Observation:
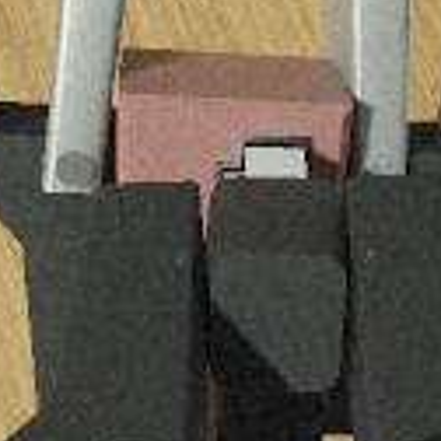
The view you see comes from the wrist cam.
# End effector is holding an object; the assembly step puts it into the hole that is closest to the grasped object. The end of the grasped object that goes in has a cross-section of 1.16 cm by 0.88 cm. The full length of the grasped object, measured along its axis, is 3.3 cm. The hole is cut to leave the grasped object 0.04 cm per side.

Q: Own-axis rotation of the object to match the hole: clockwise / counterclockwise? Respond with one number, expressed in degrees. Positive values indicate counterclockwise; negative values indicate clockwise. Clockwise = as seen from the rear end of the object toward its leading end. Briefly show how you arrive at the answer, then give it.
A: Across its leading end, its midline runs from [234, 193] to [310, 195]
Matched to the hole, that would run from [235, 191] to [310, 197]
So it's rolled about 2° counterclockwise
Final answer: -2
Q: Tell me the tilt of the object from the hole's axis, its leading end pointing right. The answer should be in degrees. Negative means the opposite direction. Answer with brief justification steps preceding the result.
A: Leading end at [272, 194]
30 mm back along its center line: [276, 310]
If it were straight, that would be at [303, 312]
The difference has a component of 26.1 px left
At about 10.68 px/mm, that's 26.1 / 10.68 = 2.4 mm
Its rear end leans asin(2.4 / 30) = 5° that way, so its leading end points right
Final answer: 5
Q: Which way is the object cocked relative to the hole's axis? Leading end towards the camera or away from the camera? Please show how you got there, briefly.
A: Leading end at [272, 194]
30 mm back along its center line: [276, 310]
If it were straight, that would be at [303, 312]
The difference has a component of 8.1 px towards the camera
At about 9.43 px/mm, that's 8.1 / 9.43 = 0.9 mm
Its rear end leans asin(0.9 / 30) = 2° that way, so its leading end points away from the camera
Final answer: Away
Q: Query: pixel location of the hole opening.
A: [270, 192]
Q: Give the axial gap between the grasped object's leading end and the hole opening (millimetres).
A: 1.5 mm
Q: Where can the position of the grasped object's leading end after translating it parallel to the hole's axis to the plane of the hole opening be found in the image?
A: [271, 189]
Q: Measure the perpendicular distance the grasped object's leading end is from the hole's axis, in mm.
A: 0.3 mm
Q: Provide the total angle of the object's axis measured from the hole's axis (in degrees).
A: 5 degrees
